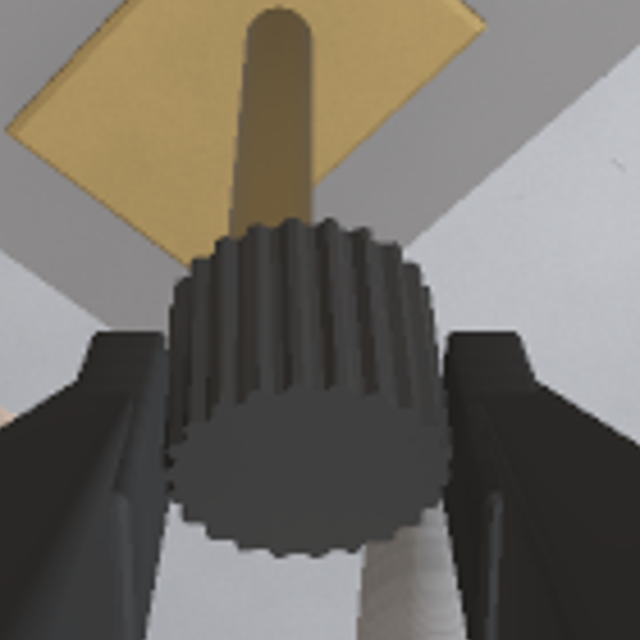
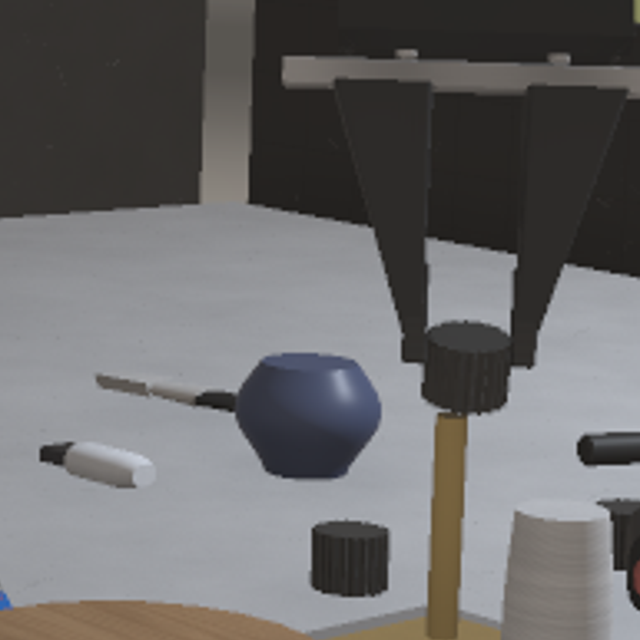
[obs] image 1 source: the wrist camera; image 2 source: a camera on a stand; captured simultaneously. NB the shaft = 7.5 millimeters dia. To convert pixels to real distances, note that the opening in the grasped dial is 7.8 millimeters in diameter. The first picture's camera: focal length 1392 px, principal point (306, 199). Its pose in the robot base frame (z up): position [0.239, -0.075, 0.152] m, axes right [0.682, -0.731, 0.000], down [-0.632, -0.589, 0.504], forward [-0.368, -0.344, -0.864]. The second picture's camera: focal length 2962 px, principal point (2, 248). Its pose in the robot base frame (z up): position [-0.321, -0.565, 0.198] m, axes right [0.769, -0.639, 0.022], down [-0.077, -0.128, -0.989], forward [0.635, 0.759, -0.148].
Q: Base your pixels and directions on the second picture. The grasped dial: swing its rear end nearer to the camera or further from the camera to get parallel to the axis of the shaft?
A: Further
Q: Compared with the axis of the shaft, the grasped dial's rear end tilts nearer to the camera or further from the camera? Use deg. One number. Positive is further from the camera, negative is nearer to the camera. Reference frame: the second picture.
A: -12
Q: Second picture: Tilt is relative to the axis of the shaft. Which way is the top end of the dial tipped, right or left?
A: It's tipped right.
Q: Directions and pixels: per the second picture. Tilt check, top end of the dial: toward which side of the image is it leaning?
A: Right
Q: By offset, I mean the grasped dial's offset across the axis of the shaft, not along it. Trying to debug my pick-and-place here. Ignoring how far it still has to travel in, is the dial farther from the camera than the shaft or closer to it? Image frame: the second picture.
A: Farther
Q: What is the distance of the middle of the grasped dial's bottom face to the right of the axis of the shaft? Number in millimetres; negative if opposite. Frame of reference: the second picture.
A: 2.6
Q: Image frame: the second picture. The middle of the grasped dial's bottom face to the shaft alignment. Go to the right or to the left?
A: Left
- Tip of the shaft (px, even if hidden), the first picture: (267, 306)
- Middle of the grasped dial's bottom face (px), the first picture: (301, 311)
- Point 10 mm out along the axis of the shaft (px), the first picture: (264, 383)
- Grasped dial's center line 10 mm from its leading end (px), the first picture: (305, 414)
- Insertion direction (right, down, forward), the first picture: [0.00, -0.50, 0.86]
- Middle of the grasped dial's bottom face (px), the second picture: (464, 397)
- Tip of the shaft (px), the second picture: (451, 415)
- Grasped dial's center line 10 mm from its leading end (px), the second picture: (467, 358)
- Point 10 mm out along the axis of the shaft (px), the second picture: (453, 373)
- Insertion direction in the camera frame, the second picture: [-0.02, 0.99, 0.15]
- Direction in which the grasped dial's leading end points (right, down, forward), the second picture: [-0.03, 0.93, 0.36]
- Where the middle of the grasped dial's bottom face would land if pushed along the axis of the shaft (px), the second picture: (463, 414)
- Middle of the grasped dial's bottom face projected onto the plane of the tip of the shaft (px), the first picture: (301, 282)
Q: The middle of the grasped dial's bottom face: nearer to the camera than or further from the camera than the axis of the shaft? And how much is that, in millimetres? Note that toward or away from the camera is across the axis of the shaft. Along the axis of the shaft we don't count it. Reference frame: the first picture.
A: Nearer, 2.3 mm
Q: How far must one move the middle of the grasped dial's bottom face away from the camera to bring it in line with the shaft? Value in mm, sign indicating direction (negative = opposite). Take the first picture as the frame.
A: 2.3
